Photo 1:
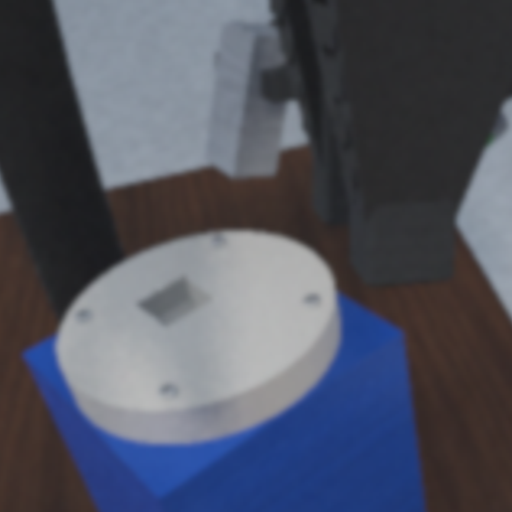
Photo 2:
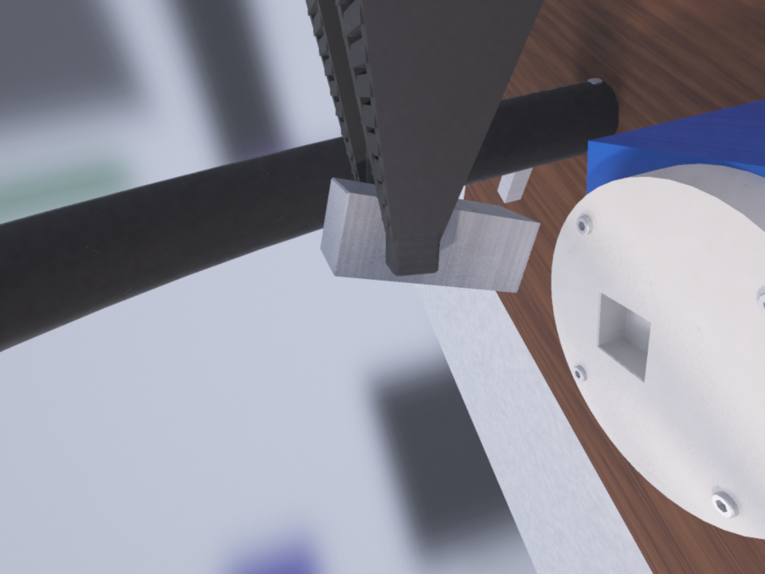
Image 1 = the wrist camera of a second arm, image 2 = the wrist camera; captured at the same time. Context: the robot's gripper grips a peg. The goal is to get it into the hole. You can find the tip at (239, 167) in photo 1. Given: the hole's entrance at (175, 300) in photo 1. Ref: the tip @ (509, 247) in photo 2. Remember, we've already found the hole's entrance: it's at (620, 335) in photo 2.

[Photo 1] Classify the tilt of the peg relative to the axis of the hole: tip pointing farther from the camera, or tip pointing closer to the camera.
Closer

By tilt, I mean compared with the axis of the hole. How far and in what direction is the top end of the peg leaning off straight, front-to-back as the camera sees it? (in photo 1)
7° away from the camera

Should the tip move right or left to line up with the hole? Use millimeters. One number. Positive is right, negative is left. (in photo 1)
-35.6

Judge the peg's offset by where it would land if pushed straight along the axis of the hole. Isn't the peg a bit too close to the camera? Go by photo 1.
No

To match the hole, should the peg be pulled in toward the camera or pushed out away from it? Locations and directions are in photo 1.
Pulled in

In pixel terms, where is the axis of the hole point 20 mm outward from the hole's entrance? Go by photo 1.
(160, 255)

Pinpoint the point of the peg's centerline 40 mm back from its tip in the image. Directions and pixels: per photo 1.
(256, 56)

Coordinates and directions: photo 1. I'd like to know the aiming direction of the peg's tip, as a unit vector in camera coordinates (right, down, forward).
[-0.20, 0.88, 0.44]

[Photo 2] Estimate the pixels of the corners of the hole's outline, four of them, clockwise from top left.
(599, 292), (649, 322), (643, 381), (597, 345)

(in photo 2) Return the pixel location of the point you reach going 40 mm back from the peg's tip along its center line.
(369, 229)

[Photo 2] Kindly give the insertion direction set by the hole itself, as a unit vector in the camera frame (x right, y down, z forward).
[0.96, -0.26, 0.13]

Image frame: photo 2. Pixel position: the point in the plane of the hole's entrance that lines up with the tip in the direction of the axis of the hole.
(627, 216)

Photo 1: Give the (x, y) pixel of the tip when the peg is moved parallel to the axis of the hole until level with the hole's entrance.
(259, 250)

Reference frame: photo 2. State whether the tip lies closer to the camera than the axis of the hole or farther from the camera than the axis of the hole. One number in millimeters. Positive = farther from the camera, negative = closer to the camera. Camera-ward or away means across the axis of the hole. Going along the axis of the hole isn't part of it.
-21.4

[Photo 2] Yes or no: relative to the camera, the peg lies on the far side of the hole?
No
